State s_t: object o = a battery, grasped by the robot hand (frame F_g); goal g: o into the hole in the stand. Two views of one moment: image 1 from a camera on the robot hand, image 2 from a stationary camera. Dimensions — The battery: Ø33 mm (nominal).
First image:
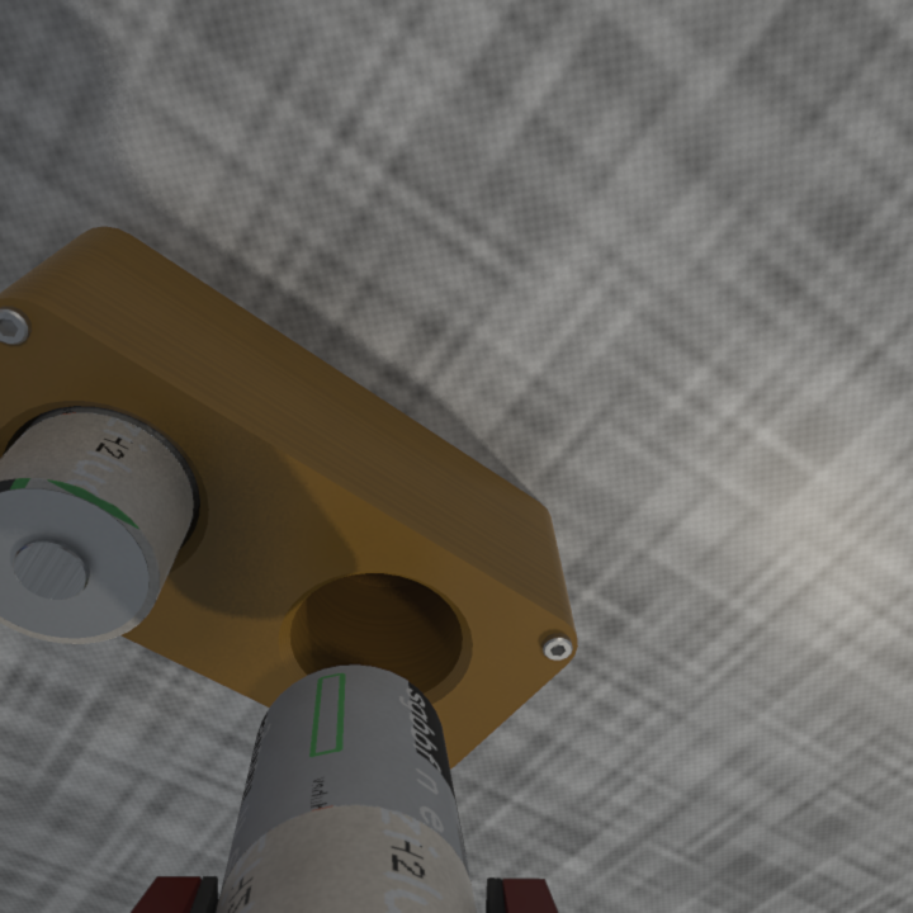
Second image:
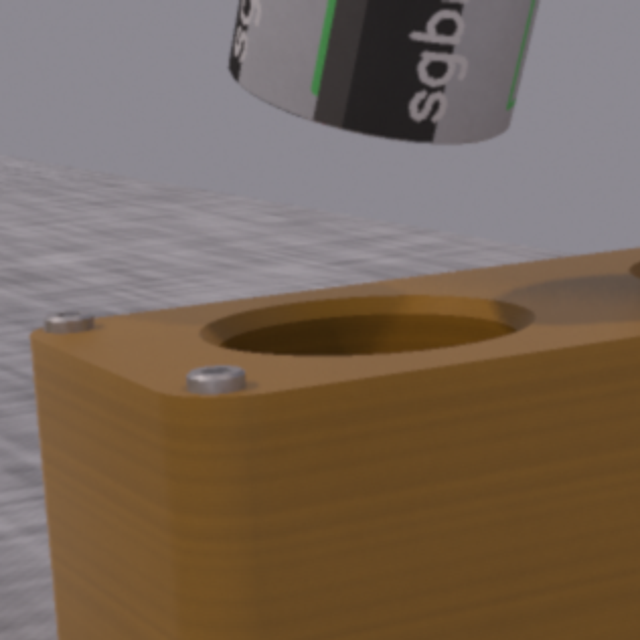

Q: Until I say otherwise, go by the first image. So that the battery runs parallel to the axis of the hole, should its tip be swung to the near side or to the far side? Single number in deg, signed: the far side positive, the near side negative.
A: -18.8

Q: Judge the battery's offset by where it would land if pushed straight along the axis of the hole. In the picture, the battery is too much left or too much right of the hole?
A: Too much left

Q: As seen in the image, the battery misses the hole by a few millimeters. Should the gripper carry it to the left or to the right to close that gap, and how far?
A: To the right, 3 mm
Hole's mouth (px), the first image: (376, 648)
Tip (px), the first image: (351, 751)
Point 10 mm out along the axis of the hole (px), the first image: (372, 684)
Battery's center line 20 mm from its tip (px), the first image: (349, 824)
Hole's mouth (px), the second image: (367, 323)
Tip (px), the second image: (369, 94)
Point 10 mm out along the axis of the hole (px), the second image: (362, 238)
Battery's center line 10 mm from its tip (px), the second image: (387, 9)
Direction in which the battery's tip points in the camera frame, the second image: [-0.20, 0.87, 0.45]
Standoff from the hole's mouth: 0.026 m
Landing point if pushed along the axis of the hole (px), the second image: (380, 319)
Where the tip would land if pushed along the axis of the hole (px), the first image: (362, 646)

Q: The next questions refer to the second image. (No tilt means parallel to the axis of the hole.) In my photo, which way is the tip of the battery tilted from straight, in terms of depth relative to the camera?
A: Away from the camera

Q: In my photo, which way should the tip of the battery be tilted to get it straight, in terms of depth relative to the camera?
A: Toward the camera
